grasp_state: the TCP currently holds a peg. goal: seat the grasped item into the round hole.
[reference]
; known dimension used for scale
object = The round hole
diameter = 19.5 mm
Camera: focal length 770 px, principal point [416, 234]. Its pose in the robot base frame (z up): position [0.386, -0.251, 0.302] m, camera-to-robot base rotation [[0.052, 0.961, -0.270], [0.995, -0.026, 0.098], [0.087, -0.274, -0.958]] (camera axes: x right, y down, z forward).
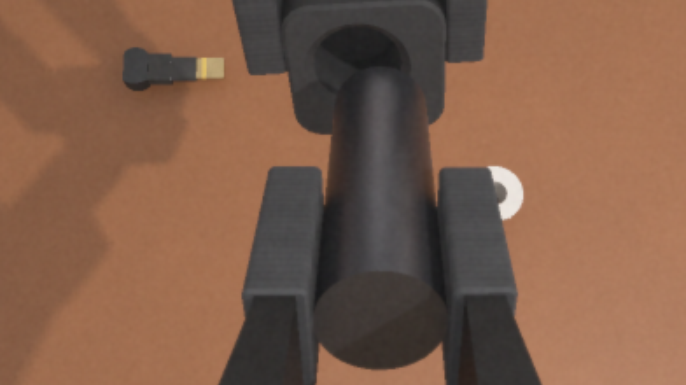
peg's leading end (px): [380, 109]
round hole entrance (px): [357, 70]
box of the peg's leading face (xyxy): [334, 66, 426, 149]
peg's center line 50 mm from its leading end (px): [380, 259]
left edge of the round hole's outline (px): [313, 72]
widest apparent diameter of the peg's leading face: 92 px
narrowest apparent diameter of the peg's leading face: 82 px
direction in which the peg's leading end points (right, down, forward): [-0.04, -0.60, 0.80]
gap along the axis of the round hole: 13.9 mm
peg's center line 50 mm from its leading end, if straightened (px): [396, 301]
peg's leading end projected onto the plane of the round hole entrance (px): [377, 69]
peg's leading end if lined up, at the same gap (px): [360, 110]
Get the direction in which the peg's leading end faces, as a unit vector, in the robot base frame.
[-0.79, 0.06, -0.60]
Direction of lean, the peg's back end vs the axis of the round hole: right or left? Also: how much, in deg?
left, 2°
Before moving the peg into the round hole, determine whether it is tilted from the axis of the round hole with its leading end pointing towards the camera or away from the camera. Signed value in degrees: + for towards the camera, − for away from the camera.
-11
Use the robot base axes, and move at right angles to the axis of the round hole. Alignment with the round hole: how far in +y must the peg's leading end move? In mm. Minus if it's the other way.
-4.2
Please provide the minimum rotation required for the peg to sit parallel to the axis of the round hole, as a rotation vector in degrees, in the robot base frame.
[-1, 11, 3]
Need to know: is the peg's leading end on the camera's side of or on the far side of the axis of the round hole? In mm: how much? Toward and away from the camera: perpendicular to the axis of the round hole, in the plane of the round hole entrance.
far side, 0.1 mm
